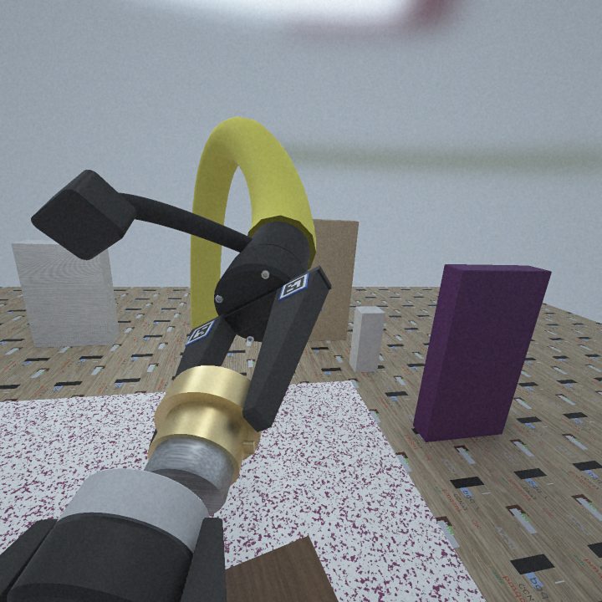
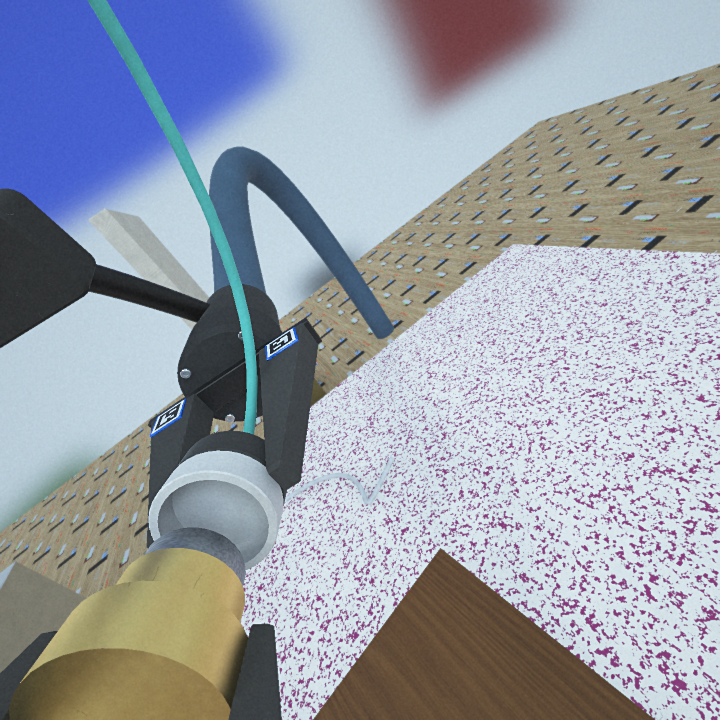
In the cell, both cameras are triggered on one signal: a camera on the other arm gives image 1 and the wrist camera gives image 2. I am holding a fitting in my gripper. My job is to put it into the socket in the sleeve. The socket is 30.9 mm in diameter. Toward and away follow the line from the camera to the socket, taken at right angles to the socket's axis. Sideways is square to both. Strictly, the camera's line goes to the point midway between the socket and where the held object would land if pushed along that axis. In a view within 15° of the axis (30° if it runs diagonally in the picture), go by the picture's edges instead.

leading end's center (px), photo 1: (181, 494)
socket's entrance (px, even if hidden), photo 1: (146, 506)
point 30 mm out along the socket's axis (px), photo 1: (187, 420)
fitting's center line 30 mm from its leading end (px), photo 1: (213, 415)
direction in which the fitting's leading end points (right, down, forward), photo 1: [-0.08, 0.49, -0.87]
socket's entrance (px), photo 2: (213, 526)
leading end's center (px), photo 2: (196, 566)
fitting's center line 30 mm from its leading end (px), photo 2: (141, 689)
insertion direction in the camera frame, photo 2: [-0.05, -0.29, 0.95]
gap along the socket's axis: 6.5 mm
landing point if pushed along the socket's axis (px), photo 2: (204, 548)
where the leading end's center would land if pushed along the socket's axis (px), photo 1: (172, 517)
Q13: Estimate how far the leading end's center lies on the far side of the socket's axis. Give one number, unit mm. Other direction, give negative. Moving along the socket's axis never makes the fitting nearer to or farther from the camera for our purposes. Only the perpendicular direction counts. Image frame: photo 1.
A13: 1.5
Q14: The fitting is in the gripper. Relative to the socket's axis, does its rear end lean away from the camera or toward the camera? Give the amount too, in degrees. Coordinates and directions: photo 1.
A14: toward, 0.2°
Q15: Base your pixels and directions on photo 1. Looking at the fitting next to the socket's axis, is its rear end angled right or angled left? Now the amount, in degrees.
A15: right, 0.3°
